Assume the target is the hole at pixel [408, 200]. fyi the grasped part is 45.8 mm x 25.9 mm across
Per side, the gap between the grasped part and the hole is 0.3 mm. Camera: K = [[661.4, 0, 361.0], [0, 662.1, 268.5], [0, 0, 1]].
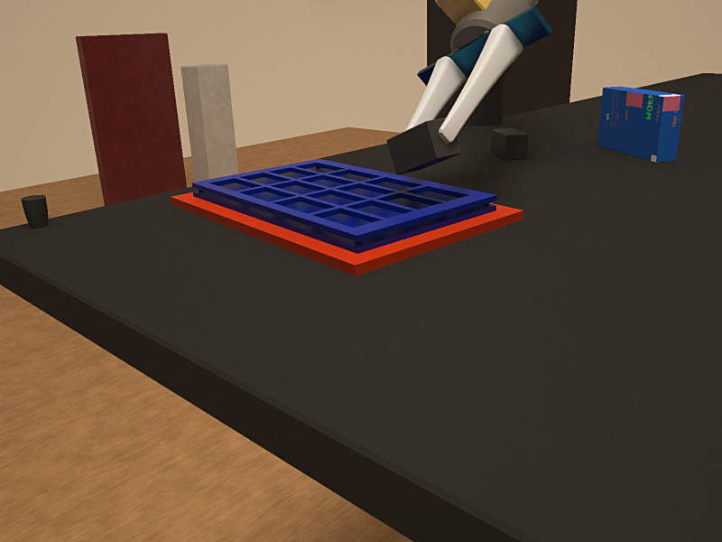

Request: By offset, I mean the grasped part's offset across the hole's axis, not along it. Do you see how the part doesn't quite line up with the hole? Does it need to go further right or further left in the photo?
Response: It needs to go further left.

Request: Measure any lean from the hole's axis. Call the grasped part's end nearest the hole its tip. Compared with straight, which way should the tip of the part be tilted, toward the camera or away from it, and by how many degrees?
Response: Away from the camera, 16.3°

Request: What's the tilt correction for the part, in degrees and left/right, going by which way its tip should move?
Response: 16.2° left

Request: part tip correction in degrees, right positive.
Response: -16.2

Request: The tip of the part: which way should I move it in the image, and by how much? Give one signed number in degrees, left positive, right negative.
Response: 16.2°
